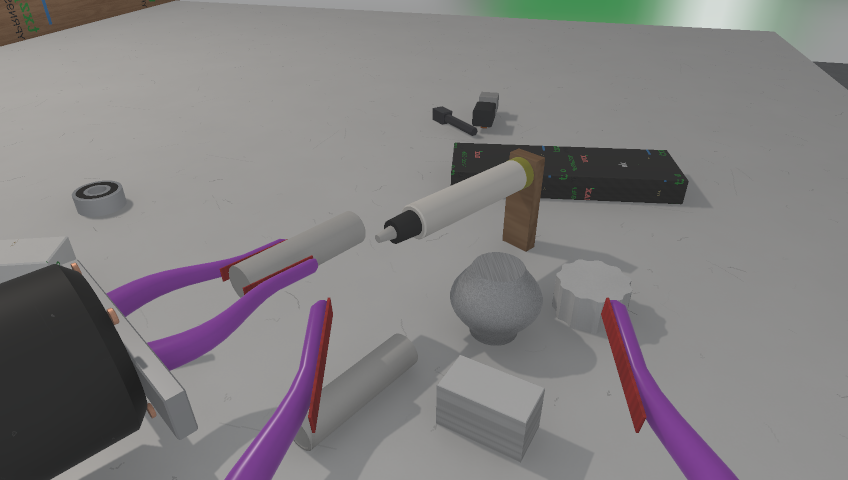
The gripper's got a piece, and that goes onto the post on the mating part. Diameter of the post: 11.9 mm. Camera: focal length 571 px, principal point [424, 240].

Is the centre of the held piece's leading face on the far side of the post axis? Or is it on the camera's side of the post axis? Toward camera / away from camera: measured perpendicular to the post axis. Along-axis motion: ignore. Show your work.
Leading end at [353, 226], post at [377, 239]
Gap along the axis ≈ 2.5 mm
Pushed straight on, it lands at [358, 224]
Its miss has a component of 11.5 px away from the camera
Scale that way ≈ 1.23 px/mm
Offset = 11.5 / 1.23 = 9.3 mm
=> far side
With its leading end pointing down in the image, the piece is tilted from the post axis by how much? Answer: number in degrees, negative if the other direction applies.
-3
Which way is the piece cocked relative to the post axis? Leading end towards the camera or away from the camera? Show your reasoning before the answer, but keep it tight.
Leading end at [353, 226]
50 mm back along its center line: [255, 276]
If it were straight, that would be at [248, 272]
The difference has a component of 4.2 px towards the camera
At about 0.94 px/mm, that's 4.2 / 0.94 = 4.5 mm
Its back end leans asin(4.5 / 50) = 5° that way, so its leading end points away from the camera
=> away
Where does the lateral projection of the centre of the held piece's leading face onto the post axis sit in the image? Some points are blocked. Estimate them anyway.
[373, 241]
